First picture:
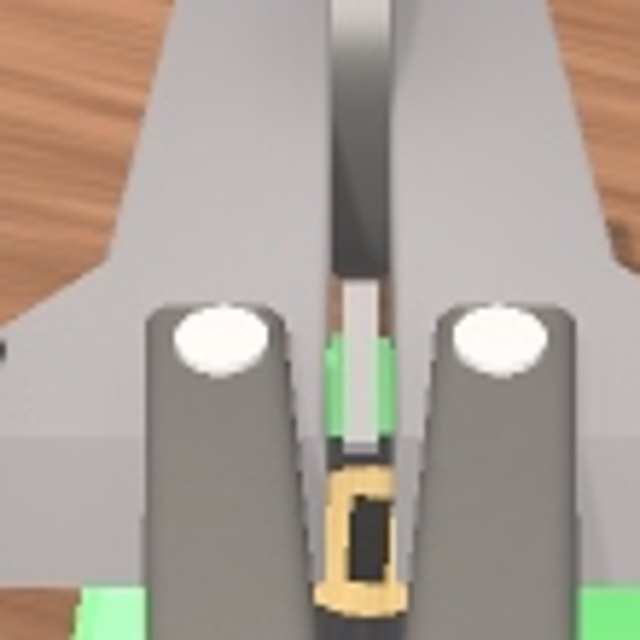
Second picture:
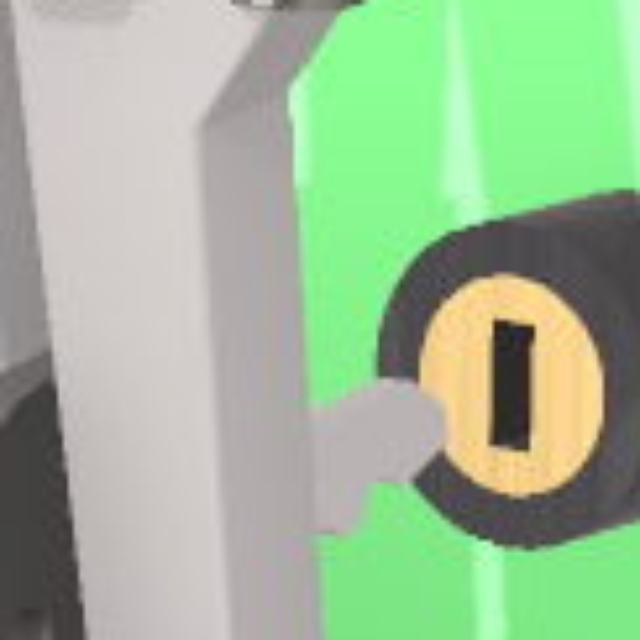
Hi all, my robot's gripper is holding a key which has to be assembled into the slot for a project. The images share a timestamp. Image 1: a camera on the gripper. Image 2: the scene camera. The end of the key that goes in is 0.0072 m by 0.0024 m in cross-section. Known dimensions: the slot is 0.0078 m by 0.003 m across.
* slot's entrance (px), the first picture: [369, 539]
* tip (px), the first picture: [360, 442]
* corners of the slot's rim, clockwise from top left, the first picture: [351, 495], [392, 497], [387, 584], [344, 582]
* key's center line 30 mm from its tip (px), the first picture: [360, 76]
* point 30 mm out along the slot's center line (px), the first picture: [364, 230]
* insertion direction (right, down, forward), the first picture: [0.01, 0.85, 0.52]
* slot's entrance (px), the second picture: [511, 385]
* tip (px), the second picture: [431, 423]
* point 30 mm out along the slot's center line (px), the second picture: [212, 465]
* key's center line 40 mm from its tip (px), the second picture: [17, 632]
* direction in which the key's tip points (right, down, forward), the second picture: [0.51, -0.28, 0.81]
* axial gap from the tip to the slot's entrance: 9 mm
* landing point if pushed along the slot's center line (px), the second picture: [519, 399]
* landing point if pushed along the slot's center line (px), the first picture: [362, 530]
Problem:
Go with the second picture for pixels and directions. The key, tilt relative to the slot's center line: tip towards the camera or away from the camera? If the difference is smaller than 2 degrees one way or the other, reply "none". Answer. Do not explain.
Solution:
towards
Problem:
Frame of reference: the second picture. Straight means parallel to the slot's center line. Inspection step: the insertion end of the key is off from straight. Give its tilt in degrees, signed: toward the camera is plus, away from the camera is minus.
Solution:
3°
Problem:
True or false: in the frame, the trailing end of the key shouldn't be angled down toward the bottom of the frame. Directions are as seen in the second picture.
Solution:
True
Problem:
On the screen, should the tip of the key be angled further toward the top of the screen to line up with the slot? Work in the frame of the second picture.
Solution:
No
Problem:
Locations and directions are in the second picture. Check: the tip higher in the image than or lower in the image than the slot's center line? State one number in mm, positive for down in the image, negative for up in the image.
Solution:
+1
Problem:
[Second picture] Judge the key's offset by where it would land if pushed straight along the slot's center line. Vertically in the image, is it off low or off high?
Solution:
Low
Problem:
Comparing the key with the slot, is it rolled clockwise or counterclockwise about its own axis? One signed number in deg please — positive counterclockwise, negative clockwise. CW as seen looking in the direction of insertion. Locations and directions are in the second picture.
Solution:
+4
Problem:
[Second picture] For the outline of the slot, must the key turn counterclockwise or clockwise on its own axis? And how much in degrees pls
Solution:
clockwise, 4 degrees
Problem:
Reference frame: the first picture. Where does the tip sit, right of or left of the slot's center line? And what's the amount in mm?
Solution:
0 mm
